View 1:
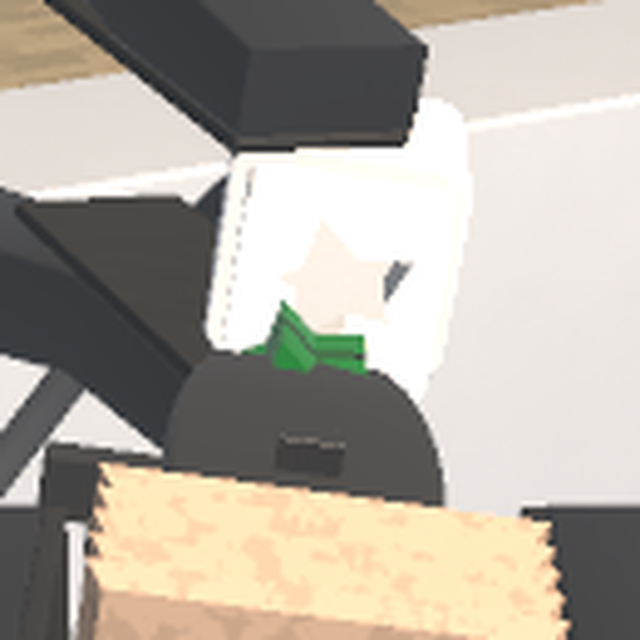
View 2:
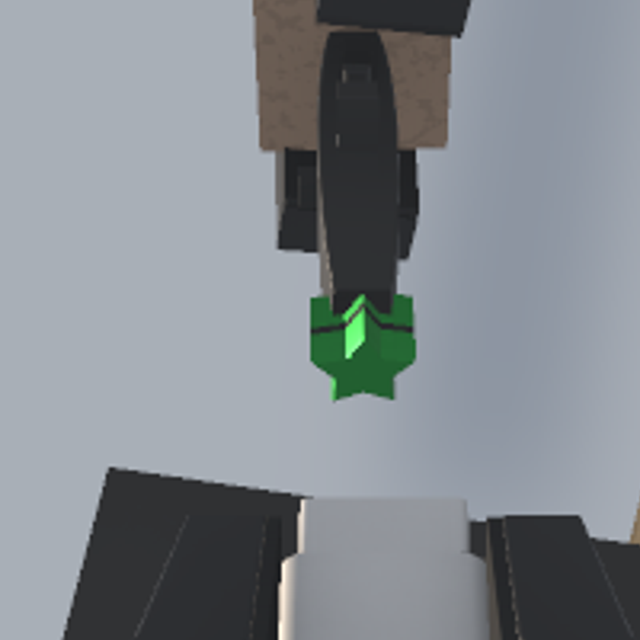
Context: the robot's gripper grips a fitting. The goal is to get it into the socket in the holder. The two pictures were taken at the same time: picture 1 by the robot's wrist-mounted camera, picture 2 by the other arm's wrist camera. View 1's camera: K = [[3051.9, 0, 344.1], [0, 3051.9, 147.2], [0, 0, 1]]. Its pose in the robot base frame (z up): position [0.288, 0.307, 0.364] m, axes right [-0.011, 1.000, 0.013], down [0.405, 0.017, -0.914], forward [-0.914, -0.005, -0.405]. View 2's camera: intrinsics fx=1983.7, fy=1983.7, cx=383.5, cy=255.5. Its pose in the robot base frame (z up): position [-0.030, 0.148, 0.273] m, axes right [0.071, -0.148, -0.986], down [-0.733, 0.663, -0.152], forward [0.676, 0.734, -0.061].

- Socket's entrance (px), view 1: (335, 299)
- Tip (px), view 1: (296, 367)
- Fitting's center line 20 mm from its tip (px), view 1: (296, 483)
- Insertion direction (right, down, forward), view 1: [0.01, -0.34, 0.94]
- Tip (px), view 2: (363, 374)
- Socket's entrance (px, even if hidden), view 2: (383, 546)
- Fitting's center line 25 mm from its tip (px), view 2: (357, 198)
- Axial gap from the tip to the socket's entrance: 18.6 mm
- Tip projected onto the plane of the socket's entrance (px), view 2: (362, 528)
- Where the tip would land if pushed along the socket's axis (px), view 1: (302, 269)
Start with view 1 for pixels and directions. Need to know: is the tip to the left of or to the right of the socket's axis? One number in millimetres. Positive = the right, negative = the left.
-2.7
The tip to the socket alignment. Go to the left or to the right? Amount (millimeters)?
Right, 2.7 mm
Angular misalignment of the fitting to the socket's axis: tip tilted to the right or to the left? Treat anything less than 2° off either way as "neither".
neither
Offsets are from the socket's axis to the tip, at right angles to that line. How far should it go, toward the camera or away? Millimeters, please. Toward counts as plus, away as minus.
-2.4 mm
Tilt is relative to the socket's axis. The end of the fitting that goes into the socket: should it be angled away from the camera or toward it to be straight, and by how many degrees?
Toward the camera, 2°
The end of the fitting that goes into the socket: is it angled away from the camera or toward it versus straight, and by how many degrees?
Away from the camera, 2°
